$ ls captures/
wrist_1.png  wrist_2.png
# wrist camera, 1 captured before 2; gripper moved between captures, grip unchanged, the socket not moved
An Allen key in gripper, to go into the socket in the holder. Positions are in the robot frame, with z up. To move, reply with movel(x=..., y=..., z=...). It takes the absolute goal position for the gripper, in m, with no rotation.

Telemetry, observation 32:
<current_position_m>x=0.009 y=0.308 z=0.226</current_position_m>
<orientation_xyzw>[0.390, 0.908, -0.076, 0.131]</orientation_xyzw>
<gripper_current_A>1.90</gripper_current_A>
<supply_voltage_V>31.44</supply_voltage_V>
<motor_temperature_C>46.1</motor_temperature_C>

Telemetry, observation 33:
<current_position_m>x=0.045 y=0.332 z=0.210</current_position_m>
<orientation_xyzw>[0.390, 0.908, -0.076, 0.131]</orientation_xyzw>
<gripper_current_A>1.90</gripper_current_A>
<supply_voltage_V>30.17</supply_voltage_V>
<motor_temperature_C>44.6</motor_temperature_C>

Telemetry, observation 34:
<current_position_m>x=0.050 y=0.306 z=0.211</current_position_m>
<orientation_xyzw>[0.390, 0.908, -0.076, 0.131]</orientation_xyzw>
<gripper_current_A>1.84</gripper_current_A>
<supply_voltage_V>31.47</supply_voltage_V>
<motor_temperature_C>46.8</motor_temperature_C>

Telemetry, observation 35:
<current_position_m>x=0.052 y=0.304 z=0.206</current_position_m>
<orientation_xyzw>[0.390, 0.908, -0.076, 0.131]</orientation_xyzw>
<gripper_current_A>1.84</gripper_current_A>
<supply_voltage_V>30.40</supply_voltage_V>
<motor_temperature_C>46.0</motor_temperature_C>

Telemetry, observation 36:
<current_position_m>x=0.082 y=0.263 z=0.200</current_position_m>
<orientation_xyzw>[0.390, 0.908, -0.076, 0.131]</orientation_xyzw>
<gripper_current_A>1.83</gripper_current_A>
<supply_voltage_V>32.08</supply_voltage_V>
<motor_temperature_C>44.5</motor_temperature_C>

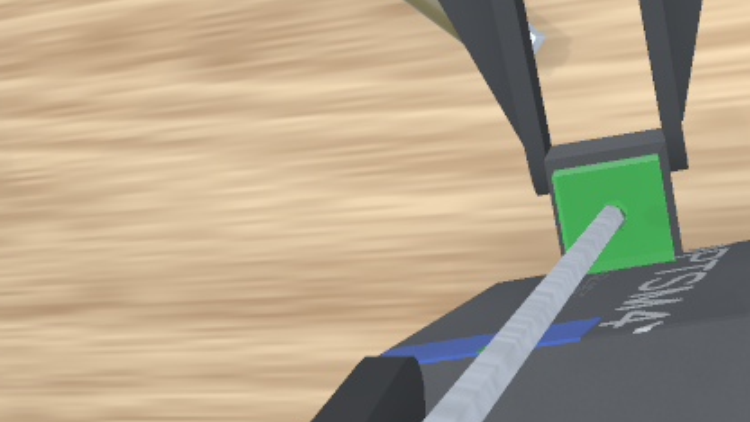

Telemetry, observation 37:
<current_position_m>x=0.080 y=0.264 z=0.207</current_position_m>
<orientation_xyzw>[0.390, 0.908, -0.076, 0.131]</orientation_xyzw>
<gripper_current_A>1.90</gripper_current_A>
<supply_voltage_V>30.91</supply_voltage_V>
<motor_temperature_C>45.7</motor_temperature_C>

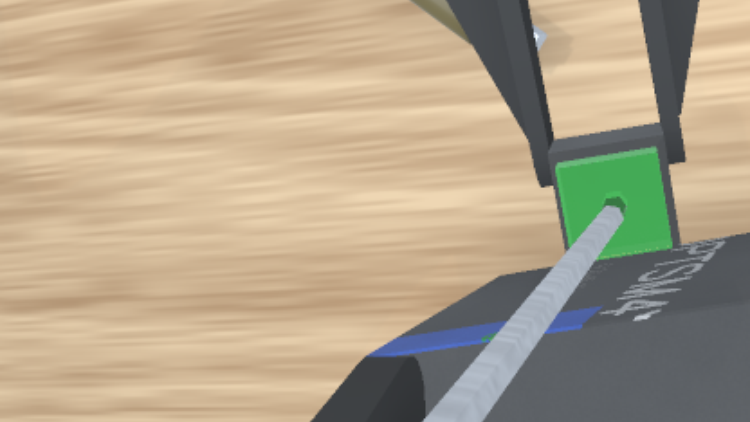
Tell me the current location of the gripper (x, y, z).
x=0.080 y=0.264 z=0.207
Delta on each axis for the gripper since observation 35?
x=0.028 y=-0.040 z=0.001
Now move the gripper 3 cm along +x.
movel(x=0.110, y=0.264, z=0.207)
